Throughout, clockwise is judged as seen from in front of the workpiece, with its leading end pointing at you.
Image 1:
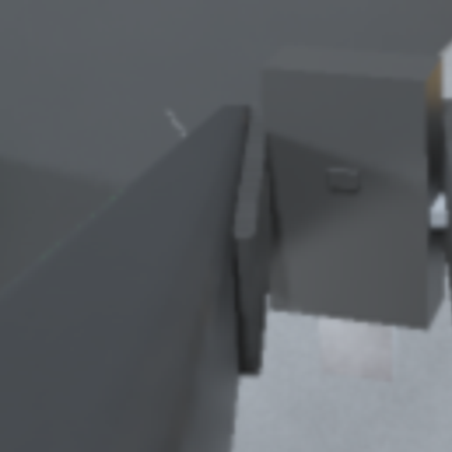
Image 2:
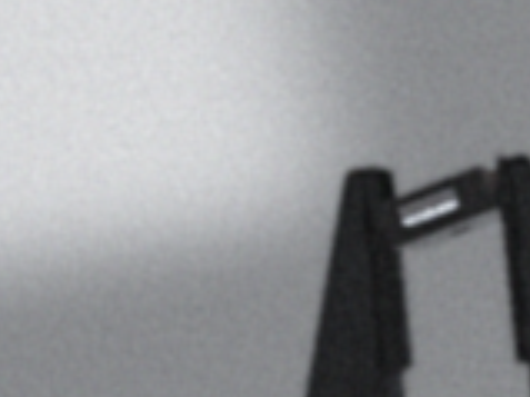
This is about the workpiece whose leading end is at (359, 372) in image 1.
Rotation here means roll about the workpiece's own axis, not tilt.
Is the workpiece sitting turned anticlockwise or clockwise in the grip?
anticlockwise
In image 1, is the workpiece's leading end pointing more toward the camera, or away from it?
away
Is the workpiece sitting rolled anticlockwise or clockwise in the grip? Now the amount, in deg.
anticlockwise, 16.9°
